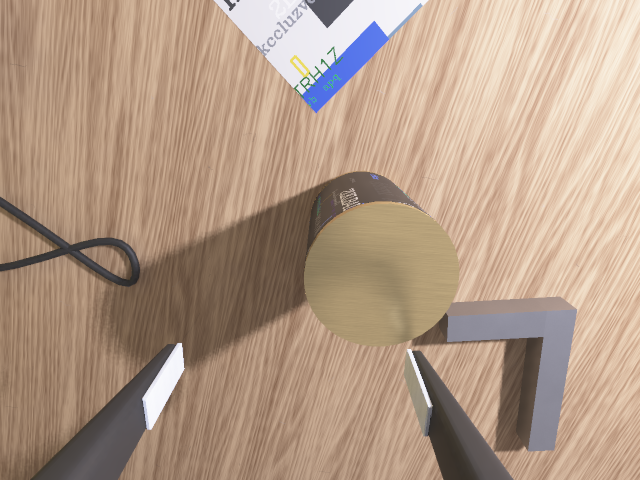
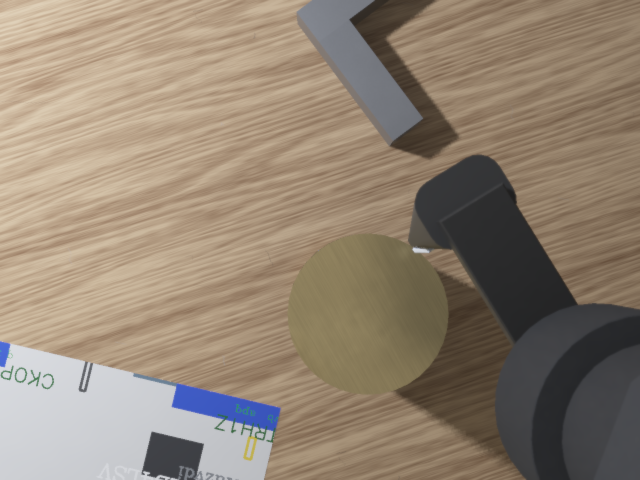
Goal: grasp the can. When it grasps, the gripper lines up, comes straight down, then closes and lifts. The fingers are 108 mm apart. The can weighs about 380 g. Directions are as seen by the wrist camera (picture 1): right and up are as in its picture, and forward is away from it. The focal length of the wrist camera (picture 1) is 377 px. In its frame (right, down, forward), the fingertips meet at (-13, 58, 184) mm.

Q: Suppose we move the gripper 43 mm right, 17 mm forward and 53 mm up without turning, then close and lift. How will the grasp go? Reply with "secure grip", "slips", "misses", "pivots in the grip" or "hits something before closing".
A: secure grip

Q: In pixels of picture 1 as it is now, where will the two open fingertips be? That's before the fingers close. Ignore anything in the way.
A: (275, 246) and (478, 251)

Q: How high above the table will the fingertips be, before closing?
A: 86 mm

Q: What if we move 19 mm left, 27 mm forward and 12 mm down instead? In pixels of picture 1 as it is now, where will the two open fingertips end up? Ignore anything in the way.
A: (168, 362) and (360, 367)

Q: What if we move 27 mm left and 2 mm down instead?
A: (128, 359) and (349, 365)
